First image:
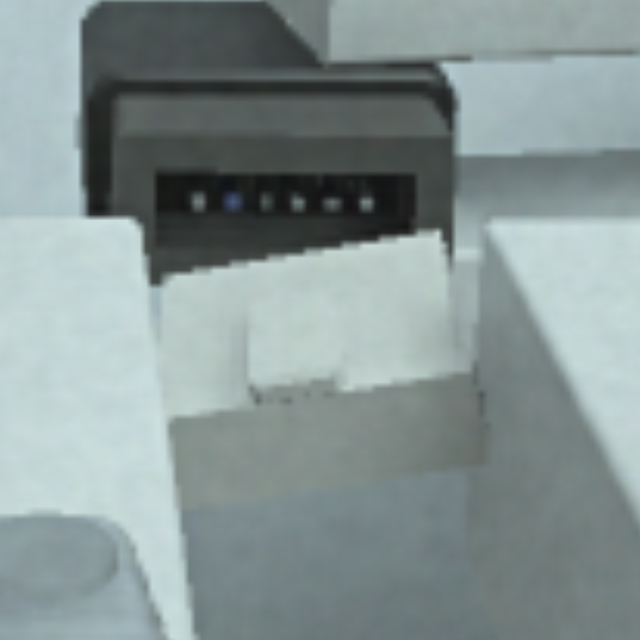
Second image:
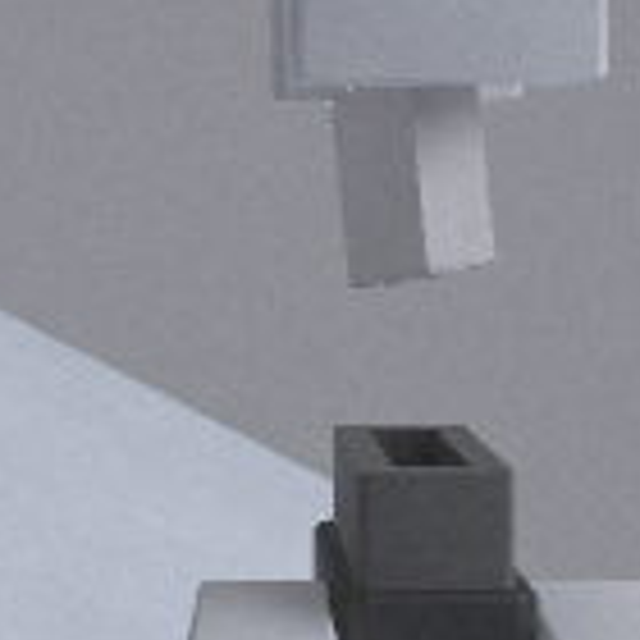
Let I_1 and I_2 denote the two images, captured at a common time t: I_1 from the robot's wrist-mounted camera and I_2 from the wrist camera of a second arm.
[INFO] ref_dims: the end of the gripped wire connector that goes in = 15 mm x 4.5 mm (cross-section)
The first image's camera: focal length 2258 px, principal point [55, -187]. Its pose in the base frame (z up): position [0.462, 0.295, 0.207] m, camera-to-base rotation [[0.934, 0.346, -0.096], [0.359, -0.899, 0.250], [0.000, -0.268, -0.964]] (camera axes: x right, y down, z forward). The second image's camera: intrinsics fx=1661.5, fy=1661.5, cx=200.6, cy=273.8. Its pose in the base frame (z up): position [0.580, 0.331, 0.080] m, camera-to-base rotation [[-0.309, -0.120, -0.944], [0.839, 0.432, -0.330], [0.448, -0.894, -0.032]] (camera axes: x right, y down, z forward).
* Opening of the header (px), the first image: [285, 211]
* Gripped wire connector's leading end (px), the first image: [309, 288]
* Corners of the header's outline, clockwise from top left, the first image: [155, 172], [416, 173], [413, 251], [154, 250]
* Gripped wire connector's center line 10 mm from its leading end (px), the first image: [310, 385]
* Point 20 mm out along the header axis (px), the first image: [331, 357]
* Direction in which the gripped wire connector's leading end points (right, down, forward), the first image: [0.10, -0.28, 0.95]
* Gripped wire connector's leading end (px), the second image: [418, 278]
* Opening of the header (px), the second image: [416, 447]
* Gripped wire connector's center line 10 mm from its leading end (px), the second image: [402, 129]
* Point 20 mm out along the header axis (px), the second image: [419, 146]
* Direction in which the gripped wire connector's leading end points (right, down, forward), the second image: [0.10, 0.99, -0.06]
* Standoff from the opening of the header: 11.3 mm
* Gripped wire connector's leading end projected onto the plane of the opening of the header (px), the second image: [417, 447]
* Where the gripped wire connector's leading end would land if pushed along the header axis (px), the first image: [285, 212]
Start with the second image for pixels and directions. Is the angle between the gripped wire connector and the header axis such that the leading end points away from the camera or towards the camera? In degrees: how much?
6.1° towards
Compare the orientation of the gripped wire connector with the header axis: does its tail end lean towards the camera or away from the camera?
Away
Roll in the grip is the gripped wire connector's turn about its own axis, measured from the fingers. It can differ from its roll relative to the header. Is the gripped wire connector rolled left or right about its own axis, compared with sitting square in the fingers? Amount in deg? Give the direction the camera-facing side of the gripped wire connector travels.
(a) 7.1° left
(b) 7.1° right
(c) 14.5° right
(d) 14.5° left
c
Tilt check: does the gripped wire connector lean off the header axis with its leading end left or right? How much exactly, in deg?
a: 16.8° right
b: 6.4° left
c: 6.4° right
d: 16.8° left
c
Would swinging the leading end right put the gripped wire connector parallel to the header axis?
No
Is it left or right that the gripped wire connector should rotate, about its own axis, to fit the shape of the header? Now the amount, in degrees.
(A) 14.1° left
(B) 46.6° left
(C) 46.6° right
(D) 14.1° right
A
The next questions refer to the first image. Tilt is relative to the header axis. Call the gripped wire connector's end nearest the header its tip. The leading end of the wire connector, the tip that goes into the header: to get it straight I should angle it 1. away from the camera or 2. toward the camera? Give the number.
1
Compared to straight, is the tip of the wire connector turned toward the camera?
Yes
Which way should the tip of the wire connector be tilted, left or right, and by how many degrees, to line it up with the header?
Left, 8.2 degrees
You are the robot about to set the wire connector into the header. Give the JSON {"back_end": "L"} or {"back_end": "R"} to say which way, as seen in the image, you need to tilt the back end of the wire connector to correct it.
{"back_end": "R"}
